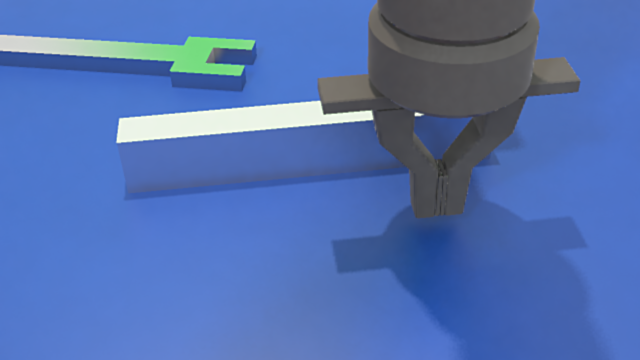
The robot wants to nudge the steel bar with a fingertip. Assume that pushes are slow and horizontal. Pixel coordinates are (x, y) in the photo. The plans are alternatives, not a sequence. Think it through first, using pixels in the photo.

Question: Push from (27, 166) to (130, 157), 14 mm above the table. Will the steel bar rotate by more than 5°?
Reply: Center of mass: (309, 139)
The line of the push goes through the center of mass.
That leaves almost no lever to turn it.
Answer: No

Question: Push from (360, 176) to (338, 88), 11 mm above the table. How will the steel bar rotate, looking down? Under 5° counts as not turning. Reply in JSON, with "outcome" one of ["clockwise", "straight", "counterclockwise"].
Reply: Center of mass: (309, 139)
Looking along the push, its line passes 20 mm right of the center of mass.
Pushing on the right turns it counterclockwise.
Answer: {"outcome": "counterclockwise"}

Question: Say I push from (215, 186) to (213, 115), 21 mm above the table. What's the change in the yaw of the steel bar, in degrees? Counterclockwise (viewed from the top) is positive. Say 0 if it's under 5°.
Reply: Center of mass: (309, 139)
Looking along the push, its line passes 44 mm left of the center of mass.
Pushing on the left turns it clockwise.
Answer: -19

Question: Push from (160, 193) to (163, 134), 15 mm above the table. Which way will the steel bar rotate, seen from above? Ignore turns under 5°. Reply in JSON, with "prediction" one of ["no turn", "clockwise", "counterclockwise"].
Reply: Center of mass: (309, 139)
Looking along the push, its line passes 68 mm left of the center of mass.
Pushing on the left turns it clockwise.
Answer: {"prediction": "clockwise"}

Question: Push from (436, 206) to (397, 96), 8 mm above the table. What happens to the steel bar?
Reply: Center of mass: (309, 139)
Looking along the push, its line passes 50 mm right of the center of mass.
Pushing on the right turns it counterclockwise.
Answer: It slides, and turns counterclockwise by about 30° (seen from above).
